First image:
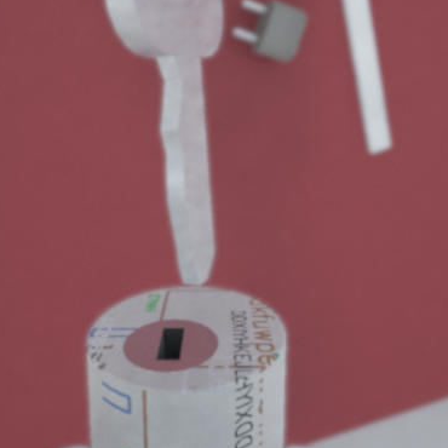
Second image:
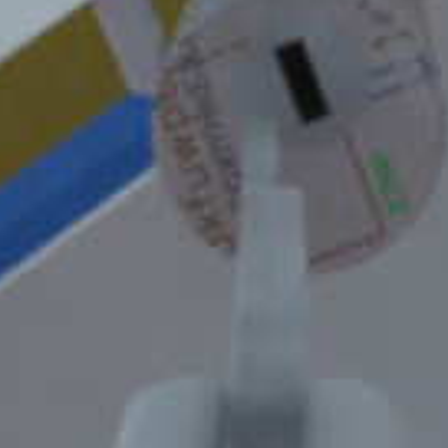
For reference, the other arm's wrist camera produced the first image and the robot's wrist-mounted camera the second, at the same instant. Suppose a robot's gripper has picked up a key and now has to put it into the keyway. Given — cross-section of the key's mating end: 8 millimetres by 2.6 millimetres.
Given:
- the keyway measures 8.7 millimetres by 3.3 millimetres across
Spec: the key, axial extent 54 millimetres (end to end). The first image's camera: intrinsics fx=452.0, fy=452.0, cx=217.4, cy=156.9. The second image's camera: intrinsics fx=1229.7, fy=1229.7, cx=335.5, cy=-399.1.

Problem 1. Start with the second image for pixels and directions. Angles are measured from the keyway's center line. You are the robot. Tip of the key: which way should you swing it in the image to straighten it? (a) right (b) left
a
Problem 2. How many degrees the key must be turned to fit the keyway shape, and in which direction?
26° counterclockwise
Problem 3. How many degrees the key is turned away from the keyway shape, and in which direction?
26° clockwise
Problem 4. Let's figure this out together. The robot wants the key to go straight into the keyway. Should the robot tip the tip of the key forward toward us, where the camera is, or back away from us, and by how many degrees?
Forward toward us, 2 degrees.
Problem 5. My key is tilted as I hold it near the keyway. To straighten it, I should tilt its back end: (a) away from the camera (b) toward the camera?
a
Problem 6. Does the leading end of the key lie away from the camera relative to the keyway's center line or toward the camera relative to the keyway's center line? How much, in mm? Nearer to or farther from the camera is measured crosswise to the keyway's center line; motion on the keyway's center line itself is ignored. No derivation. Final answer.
Away, 1 mm
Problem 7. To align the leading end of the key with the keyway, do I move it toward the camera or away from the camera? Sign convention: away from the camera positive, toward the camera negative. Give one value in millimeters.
-1
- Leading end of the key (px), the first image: [195, 281]
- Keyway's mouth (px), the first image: [171, 343]
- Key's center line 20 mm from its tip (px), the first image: [184, 142]
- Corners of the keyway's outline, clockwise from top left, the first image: [163, 328], [184, 328], [179, 360], [156, 360]
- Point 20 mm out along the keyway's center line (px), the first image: [169, 211]
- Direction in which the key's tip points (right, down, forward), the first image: [0.07, 0.99, 0.15]
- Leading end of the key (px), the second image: [260, 131]
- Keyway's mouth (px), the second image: [302, 81]
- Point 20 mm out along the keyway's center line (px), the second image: [294, 172]
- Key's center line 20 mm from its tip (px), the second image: [259, 235]
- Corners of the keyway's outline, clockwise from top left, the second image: [272, 48], [302, 36], [331, 115], [302, 126]
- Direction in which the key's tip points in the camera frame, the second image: [-0.06, 0.02, 1.00]
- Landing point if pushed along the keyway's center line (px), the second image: [267, 90]
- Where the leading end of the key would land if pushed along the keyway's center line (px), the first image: [196, 345]
